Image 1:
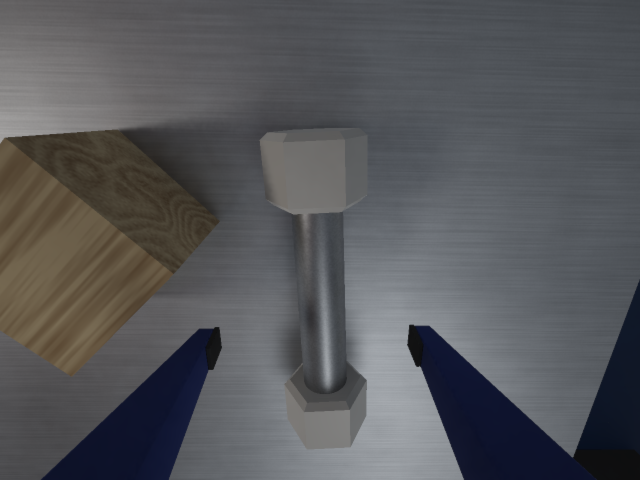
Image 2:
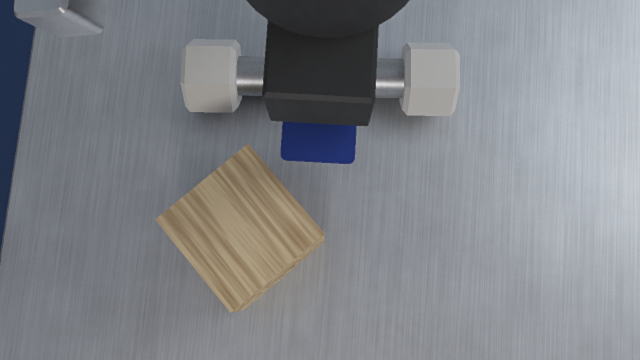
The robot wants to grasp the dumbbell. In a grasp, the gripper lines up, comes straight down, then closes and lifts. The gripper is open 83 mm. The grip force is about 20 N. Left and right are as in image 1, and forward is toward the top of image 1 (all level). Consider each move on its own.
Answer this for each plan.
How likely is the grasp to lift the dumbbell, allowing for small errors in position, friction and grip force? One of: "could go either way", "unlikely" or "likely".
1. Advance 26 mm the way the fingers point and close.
likely
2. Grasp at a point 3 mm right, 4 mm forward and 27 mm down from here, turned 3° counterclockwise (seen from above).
likely
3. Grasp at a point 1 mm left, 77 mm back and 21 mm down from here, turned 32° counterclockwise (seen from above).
unlikely
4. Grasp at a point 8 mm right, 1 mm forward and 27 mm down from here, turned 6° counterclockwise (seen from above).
likely
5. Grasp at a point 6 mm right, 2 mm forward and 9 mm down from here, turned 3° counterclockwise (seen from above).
unlikely
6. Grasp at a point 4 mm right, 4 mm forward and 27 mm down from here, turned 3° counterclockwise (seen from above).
likely
